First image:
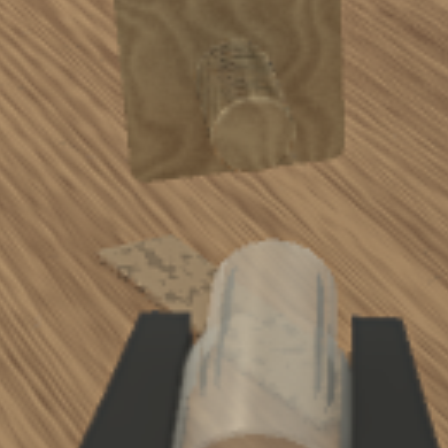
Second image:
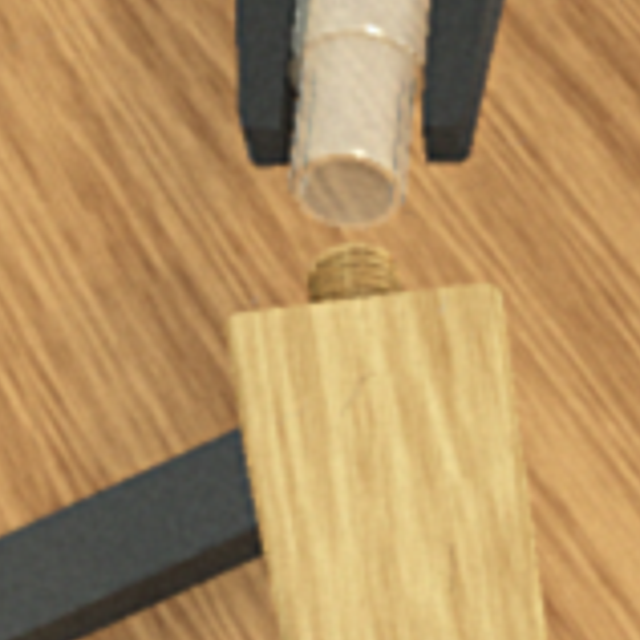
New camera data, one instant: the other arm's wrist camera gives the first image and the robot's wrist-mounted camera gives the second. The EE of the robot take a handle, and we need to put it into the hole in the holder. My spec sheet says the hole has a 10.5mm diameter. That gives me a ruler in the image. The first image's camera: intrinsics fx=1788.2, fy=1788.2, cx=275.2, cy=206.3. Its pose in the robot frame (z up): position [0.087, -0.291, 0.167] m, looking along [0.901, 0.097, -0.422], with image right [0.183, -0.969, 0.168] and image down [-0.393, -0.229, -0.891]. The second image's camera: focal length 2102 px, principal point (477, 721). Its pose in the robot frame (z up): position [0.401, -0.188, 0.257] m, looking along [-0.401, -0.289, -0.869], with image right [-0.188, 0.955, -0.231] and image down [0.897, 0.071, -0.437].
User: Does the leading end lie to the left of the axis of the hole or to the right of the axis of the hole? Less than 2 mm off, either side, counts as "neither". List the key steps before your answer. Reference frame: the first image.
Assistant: Leading end at (253, 136), hole at (274, 293)
Gap along the axis ≈ 19.7 mm
Pushed straight in, it lands at (244, 216)
Its miss has a component of 36.8 px left
Scale that way ≈ 9.56 px/mm
Offset = 36.8 / 9.56 = 3.8 mm
Answer: left

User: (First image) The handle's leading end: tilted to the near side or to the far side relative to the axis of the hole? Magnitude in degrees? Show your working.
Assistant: Leading end at (253, 136)
30 mm back along its center line: (217, 27)
If it were straight, that would be at (265, 39)
The difference has a component of 9.4 px to the near side
At about 7.3 px/mm, that's 9.4 / 7.3 = 1.3 mm
Its tail end leans asin(1.3 / 30) = 2° that way, so its leading end points to the far side
Answer: 2° to the far side

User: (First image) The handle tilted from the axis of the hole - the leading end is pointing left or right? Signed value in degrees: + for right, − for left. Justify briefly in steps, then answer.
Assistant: Leading end at (253, 136)
30 mm back along its center line: (217, 27)
If it were straight, that would be at (265, 39)
The difference has a component of 48.1 px left
At about 7.82 px/mm, that's 48.1 / 7.82 = 6.2 mm
Its tail end leans asin(6.2 / 30) = 12° that way, so its leading end points right
Answer: +12

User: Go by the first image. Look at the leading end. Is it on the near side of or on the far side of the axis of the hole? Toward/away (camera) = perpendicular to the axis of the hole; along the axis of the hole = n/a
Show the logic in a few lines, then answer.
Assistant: The first image: leading end at (253, 136), hole at (274, 293)
The second image: leading end at (351, 274), hole at (347, 192)
Let g be the gap along the axis, d the offset away from the first image's camera, and s the offset to the right in the first image
s ≈ -3.8 mm
In the first image it looks 17.6 mm out along the axis: 0.5 g - 0.87 d - 0.02 s = 17.6
In the second image it looks 8.4 mm out along the axis: 0.75 g + 0.64 d + 0.18 s = 8.4
Solving: g = 19.7 mm, d = -8.8 mm
Answer: near side
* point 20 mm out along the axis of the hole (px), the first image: (280, 208)
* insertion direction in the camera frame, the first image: [-0.04, 0.45, -0.89]
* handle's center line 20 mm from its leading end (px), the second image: (375, 419)
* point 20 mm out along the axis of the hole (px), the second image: (333, 332)
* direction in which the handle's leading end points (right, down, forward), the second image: [-0.15, -0.84, 0.53]
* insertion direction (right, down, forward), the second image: [0.05, -0.88, 0.47]
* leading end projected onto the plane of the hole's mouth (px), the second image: (365, 134)
